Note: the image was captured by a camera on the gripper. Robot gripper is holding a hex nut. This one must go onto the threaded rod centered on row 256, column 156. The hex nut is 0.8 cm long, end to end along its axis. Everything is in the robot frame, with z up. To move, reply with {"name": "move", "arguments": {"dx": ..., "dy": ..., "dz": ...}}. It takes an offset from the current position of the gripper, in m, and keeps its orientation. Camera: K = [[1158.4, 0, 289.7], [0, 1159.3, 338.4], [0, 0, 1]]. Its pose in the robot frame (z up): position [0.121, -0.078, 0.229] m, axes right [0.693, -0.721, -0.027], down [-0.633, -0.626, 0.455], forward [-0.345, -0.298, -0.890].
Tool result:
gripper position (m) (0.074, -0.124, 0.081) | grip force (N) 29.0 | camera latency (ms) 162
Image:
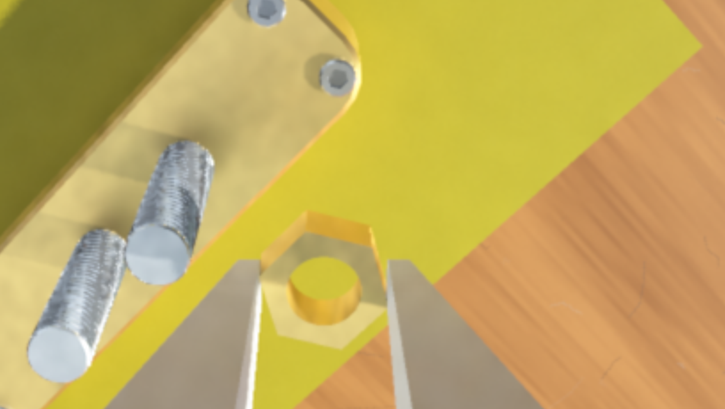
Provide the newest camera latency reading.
162 ms
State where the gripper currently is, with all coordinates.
(0.074, -0.124, 0.081)
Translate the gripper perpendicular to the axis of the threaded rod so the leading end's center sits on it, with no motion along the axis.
{"name": "move", "arguments": {"dx": -0.016, "dy": 0.018, "dz": 0.000}}
